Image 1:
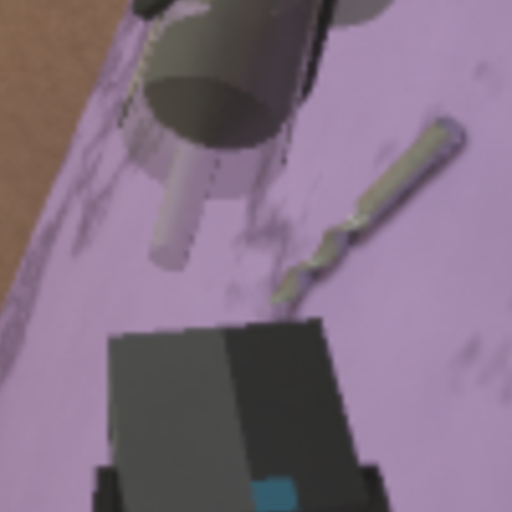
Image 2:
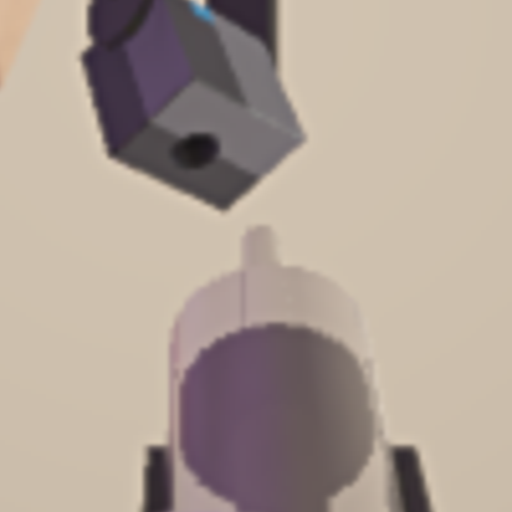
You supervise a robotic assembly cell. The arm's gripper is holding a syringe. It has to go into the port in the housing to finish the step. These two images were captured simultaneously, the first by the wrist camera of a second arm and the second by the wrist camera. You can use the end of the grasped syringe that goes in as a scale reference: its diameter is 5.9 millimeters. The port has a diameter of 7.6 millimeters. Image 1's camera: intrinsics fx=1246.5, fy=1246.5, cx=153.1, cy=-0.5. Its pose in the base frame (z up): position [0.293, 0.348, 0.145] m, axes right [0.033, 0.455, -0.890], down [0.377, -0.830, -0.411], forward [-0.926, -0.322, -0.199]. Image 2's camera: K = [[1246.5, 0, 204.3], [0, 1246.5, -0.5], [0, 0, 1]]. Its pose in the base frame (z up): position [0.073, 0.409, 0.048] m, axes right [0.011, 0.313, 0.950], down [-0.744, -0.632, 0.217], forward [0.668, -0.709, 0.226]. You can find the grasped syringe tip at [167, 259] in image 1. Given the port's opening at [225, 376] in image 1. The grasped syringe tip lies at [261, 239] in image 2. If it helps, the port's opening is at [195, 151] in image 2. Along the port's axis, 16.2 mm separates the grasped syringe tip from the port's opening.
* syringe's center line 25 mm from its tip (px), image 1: [207, 121]
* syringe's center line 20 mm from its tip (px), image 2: [269, 339]
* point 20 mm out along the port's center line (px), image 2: [233, 259]
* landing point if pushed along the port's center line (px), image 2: [228, 154]
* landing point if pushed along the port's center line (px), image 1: [184, 369]

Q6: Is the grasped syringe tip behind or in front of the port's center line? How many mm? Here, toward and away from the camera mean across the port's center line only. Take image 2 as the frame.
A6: 3 mm behind

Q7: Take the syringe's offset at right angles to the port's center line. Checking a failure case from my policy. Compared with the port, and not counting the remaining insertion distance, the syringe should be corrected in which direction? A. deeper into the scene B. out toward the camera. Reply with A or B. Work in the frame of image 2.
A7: B

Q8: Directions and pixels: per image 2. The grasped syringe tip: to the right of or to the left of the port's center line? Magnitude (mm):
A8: 4 mm right

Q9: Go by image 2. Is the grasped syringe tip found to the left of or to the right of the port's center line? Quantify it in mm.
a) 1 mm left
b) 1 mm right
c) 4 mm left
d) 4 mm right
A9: d

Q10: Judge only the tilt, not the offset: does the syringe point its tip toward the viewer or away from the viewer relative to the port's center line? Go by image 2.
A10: away

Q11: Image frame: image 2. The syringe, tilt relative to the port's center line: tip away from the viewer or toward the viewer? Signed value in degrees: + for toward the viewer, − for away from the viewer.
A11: -18

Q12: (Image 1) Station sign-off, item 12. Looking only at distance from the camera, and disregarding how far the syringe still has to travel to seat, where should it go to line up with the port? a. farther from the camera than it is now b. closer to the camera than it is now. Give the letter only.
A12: a

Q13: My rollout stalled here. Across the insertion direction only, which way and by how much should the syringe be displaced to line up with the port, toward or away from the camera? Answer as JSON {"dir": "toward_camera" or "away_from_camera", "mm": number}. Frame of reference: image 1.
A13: {"dir": "away_from_camera", "mm": 3}
